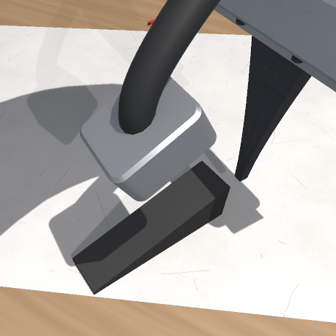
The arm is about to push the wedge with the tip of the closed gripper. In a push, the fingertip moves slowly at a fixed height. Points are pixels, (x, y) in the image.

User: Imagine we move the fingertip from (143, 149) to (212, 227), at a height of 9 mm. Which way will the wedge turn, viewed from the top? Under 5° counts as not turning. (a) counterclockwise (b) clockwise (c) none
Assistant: b
